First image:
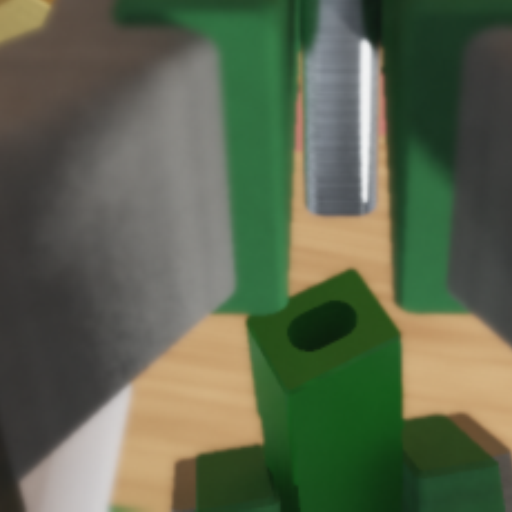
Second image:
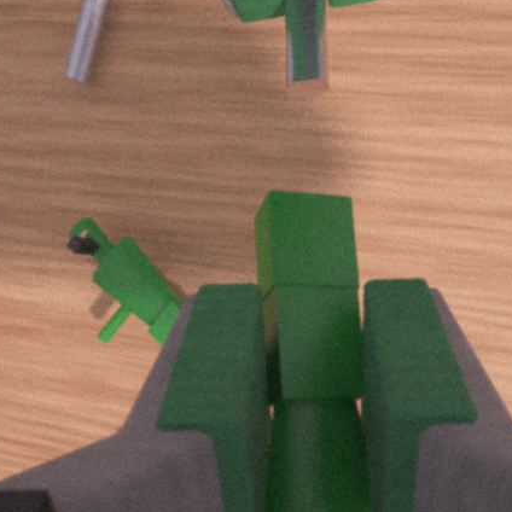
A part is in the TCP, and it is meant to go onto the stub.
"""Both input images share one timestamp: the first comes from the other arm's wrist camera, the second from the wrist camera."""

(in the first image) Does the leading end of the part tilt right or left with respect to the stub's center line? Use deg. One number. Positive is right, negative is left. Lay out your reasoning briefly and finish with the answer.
Leading end at (322, 325)
20 mm back along its center line: (333, 467)
If it were straight, that would be at (324, 468)
The difference has a component of 9.3 px right
At about 10.54 px/mm, that's 9.3 / 10.54 = 0.9 mm
Its tail end leans asin(0.9 / 20) = 3° that way, so its leading end points left
=> -3

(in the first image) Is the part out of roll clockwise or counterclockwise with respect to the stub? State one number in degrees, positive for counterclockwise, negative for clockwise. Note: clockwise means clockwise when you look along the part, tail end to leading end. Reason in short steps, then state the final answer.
Across its leading end, its midline runs from (263, 354) to (378, 297)
Matched to the stub, that would run from (257, 327) to (387, 323)
So it's rolled about 29° clockwise
=> -29

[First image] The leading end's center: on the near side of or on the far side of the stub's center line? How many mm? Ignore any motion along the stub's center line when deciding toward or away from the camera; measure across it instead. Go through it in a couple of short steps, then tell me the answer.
The first image: leading end at (322, 325), stub at (340, 199)
The second image: leading end at (301, 207), stub at (307, 88)
Let g be the gap along the axis, d the offset away from the first image's camera, and s the offset to the right in the first image
s ≈ -1.5 mm
In the first image it looks 10.3 mm out along the axis: 0.7 g - 0.72 d - 0.01 s = 10.3
In the second image it looks 14.6 mm out along the axis: 0.82 g + 0.57 d - 0.09 s = 14.6
Solving: g = 16.5 mm, d = 1.7 mm
=> 1.7 mm to the far side

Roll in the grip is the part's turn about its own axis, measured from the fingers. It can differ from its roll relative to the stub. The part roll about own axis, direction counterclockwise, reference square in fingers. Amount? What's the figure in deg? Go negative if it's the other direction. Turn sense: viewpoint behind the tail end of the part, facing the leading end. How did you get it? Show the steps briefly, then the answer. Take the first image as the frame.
Across its leading end, its midline runs from (263, 354) to (378, 297)
Square in the fingers, that would run from (257, 337) to (386, 313)
So it's rolled about 18° clockwise
=> -18
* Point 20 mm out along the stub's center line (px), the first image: (340, 368)
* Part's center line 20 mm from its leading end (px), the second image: (312, 353)
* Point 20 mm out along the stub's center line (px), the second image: (311, 225)
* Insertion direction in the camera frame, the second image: [-0.02, -0.97, 0.22]
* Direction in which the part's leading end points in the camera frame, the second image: [-0.07, -0.97, 0.23]
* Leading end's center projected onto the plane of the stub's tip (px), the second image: (298, 97)
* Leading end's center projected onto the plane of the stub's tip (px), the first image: (320, 184)

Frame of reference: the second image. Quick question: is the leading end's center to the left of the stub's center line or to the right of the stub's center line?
Left

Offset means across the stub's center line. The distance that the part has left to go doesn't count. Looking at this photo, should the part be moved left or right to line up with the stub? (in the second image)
It should be moved right.

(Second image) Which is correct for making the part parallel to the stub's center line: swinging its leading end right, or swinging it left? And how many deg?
2° right

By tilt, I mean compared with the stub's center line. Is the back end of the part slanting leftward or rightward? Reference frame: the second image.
It slants rightward.
